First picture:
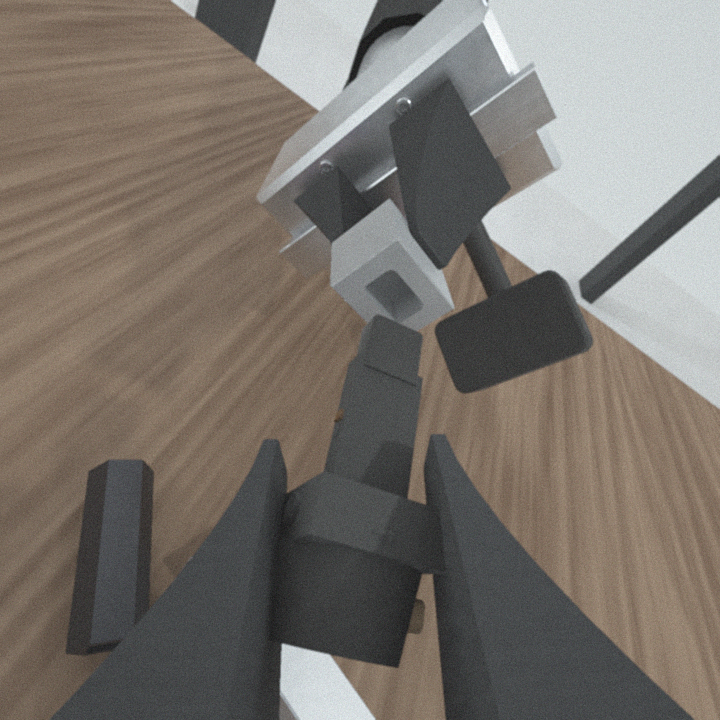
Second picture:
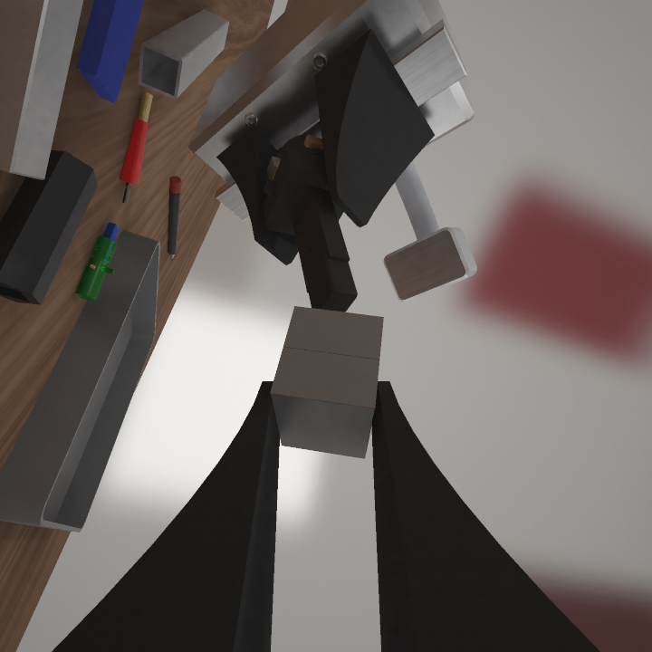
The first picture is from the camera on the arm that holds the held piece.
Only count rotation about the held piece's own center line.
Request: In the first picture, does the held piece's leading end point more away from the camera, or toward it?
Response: away

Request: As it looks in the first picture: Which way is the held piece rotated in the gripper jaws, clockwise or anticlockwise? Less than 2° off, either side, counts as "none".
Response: clockwise

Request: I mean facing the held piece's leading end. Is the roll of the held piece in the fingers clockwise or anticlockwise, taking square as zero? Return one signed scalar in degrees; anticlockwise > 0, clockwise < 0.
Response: +25.4

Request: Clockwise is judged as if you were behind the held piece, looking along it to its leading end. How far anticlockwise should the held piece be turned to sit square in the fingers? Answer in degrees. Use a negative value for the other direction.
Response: +25.4
